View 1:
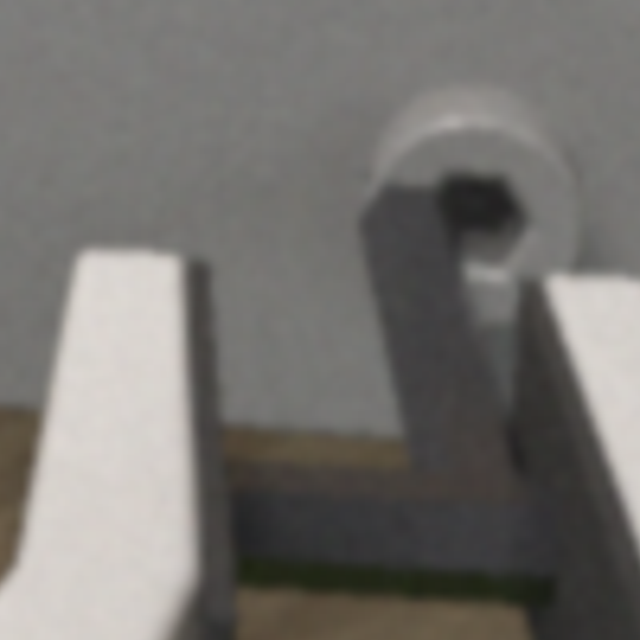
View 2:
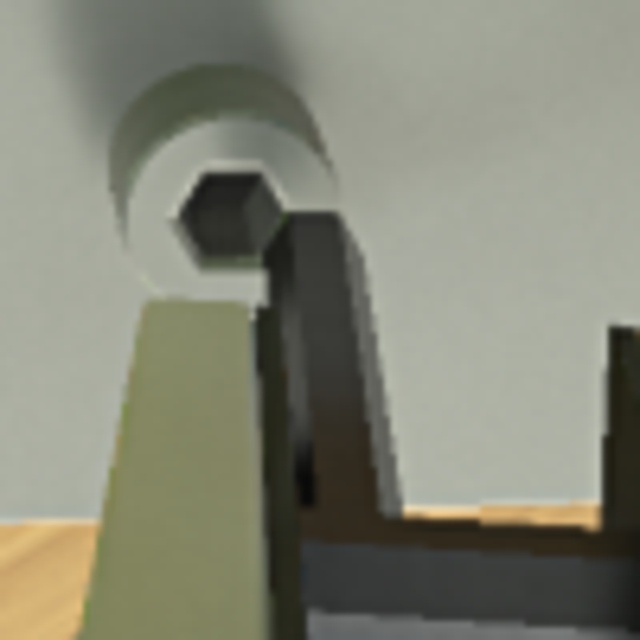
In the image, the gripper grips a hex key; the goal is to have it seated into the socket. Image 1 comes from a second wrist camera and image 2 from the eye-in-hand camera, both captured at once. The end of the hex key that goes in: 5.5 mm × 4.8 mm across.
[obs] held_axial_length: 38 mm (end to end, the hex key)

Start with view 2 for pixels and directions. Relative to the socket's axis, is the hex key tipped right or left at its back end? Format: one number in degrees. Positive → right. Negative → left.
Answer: -6
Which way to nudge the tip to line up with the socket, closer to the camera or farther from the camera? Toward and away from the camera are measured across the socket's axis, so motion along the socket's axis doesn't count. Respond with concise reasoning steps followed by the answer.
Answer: View 2: tip at (312, 250), socket at (232, 218)
View 1: tip at (404, 221), socket at (475, 225)
Let g be the gap along the axis, d the offset away from view 2's camera, and s the offset to the right in view 2
s ≈ 3.6 mm
In view 2 it looks 2.9 mm out along the axis: 0.45 g + 0.89 d - 0.02 s = 2.9
In view 1 it looks -0.1 mm out along the axis: 0.33 g - 0.91 d + 0.26 s = -0.1
Solving: g = 2.5 mm, d = 2.1 mm
Answer: Closer
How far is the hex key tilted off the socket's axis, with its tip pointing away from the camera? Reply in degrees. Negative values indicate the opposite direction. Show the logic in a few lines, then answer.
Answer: If it were straight, the hex key would be seen about 28° from end-on
It's seen about 23° from end-on
Its back end leans 28 - 23 = 5° closer to the camera, so its tip points farther from the camera
Answer: +5
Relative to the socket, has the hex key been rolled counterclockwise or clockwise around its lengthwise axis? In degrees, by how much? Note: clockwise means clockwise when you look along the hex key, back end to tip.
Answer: Clockwise, 2°
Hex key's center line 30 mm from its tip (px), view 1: (472, 482)
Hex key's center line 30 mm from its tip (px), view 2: (343, 521)
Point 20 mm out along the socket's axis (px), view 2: (290, 402)
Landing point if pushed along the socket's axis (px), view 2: (305, 229)
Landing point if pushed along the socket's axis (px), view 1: (404, 206)
